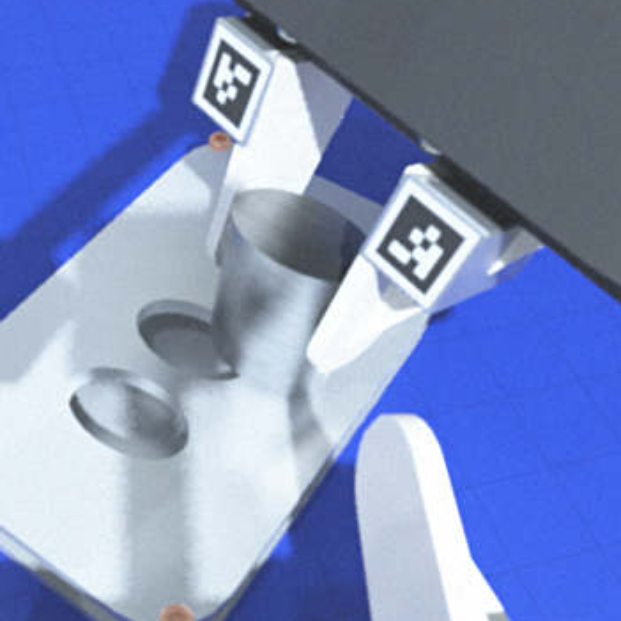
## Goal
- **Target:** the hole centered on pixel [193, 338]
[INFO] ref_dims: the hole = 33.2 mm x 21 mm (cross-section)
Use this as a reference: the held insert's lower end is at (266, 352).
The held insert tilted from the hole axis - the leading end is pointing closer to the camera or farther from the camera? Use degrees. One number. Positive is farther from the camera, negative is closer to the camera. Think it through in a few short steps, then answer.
If it were straight, the held insert would be seen about 38° from end-on
It's seen about 37° from end-on
Its top leans 38 - 37 = 1° closer to the camera, so its leading end points farther from the camera
=> 1

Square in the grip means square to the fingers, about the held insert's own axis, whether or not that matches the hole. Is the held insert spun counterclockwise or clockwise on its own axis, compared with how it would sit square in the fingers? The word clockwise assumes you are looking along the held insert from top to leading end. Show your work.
Across its leading end, its midline runs from (214, 319) to (321, 386)
Square in the fingers, that would run from (227, 309) to (309, 397)
So it's rolled about 16° counterclockwise
=> counterclockwise

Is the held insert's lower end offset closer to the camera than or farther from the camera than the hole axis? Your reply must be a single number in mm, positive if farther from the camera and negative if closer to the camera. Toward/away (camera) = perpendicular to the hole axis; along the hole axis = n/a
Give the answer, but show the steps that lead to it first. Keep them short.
Leading end at (266, 352), hole at (193, 338)
Gap along the axis ≈ 1.6 mm
Pushed straight in, it lands at (265, 355)
Its miss has a component of 6.1 px closer to the camera
Scale that way ≈ 3.15 px/mm
Offset = 6.1 / 3.15 = 1.9 mm
=> -1.9

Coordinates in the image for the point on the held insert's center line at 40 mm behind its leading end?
(302, 235)

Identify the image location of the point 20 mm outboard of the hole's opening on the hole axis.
(199, 284)

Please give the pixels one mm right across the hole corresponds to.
3.9

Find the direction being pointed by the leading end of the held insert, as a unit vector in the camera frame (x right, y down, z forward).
[-0.04, 0.51, 0.86]

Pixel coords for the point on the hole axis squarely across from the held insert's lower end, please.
(194, 334)
